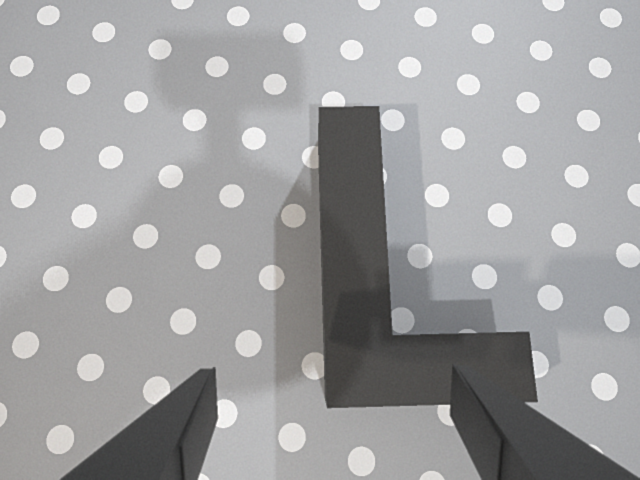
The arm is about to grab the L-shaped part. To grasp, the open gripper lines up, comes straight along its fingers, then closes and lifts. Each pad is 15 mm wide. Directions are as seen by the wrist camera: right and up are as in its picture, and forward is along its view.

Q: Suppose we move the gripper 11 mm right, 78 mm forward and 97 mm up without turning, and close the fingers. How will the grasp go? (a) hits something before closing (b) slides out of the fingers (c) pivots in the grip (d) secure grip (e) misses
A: d

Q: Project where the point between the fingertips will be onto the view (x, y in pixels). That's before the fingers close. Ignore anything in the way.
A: (354, 111)

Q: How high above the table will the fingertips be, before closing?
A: 32 mm

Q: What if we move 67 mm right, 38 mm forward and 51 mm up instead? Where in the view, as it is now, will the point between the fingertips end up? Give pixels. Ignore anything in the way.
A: (522, 209)

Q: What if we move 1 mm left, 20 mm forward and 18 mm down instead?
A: (330, 429)

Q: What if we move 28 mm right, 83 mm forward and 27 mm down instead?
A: (390, 392)

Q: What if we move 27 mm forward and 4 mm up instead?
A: (331, 353)
